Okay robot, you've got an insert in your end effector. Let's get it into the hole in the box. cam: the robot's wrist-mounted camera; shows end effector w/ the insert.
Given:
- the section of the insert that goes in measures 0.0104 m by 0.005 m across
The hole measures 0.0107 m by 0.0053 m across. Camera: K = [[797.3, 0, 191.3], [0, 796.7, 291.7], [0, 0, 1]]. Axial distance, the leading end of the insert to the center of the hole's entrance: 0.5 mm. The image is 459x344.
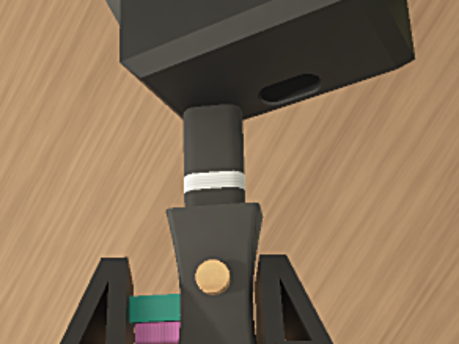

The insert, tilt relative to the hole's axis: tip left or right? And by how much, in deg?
1° right
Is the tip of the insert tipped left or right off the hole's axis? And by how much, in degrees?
1° right
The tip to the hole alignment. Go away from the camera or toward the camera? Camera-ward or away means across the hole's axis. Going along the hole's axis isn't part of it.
toward
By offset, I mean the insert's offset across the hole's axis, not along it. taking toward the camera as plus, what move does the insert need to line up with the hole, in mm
+4 mm
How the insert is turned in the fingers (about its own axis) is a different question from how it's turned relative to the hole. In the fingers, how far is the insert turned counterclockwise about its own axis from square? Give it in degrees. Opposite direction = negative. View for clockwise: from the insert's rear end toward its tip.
9
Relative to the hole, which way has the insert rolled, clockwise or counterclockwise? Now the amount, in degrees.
21° clockwise
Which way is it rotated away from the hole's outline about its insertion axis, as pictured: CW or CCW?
CW
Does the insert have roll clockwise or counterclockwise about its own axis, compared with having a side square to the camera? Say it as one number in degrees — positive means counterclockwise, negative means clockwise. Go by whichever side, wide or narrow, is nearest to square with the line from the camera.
7
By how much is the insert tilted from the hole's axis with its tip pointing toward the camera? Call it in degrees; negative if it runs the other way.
8
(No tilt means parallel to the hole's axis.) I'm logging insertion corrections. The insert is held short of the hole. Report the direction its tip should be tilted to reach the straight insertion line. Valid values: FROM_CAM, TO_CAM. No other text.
FROM_CAM
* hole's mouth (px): (289, 89)
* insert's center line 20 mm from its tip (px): (215, 221)
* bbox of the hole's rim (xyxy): [259, 75, 320, 103]
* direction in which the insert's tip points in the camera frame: [-0.02, -0.97, 0.23]
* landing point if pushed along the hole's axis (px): (212, 109)
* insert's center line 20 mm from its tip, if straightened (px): (215, 215)
